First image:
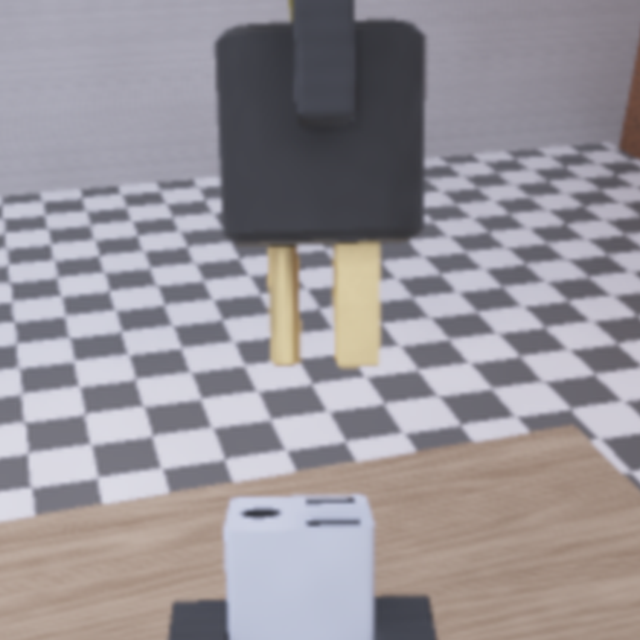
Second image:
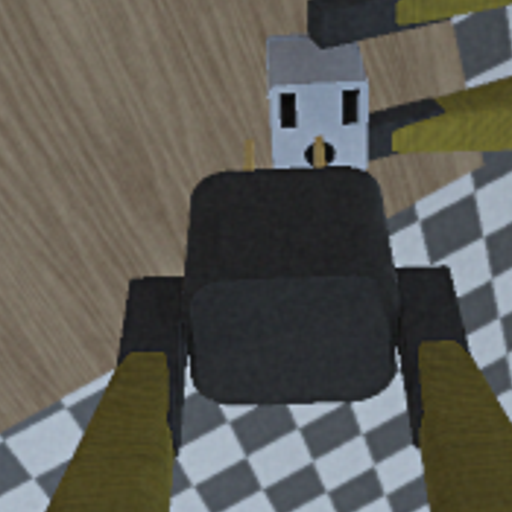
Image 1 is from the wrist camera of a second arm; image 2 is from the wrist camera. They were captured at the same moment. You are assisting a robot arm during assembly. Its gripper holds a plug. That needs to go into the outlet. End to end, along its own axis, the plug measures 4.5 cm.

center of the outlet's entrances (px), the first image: (298, 512)
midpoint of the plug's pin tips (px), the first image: (323, 364)
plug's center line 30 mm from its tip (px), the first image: (320, 159)
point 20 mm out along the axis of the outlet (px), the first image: (295, 383)
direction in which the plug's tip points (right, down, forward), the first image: [0.03, 0.96, 0.27]
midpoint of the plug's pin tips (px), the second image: (284, 174)
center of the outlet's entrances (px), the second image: (319, 130)
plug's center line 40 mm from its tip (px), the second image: (290, 320)
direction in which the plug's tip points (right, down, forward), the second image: [0.00, -0.61, 0.79]
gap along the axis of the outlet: 21.7 mm
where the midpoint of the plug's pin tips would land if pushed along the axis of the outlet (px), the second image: (279, 114)
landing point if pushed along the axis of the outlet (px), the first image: (325, 498)
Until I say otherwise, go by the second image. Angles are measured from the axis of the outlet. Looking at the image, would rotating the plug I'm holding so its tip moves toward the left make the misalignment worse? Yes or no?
No
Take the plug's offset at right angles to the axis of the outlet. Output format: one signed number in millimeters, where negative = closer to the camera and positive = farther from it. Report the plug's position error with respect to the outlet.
-5.1
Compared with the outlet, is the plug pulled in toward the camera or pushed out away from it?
Pulled in
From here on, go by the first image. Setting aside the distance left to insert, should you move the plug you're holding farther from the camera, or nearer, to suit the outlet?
Nearer
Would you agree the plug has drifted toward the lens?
No
